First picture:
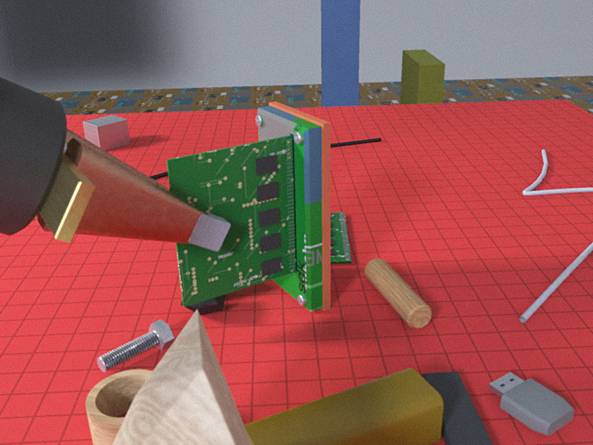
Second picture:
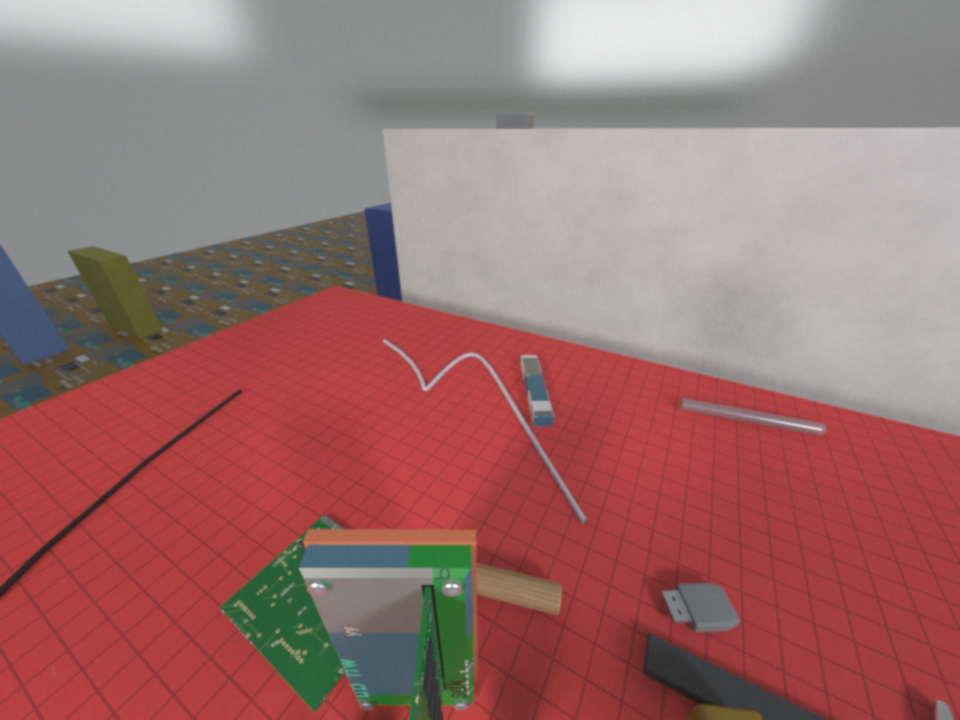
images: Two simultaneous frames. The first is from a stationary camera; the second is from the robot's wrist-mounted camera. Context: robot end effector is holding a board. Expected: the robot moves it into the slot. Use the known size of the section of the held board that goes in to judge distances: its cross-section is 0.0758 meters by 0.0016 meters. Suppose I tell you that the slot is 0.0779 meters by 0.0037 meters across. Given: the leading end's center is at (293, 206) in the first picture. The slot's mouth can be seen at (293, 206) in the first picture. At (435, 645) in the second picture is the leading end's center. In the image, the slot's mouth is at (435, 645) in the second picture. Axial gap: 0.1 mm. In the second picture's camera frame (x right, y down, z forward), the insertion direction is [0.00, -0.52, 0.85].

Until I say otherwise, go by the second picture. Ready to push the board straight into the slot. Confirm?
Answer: Yes. It's lined up and straight, so guide it straight in.
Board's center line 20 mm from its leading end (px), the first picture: (259, 215)
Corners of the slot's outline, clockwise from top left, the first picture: (289, 133), (293, 134), (297, 274), (293, 271)
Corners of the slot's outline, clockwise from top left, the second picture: (421, 584), (433, 584), (446, 689), (437, 689)
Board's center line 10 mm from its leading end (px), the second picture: (432, 681)
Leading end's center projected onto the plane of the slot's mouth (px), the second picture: (435, 644)
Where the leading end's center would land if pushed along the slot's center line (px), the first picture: (293, 206)
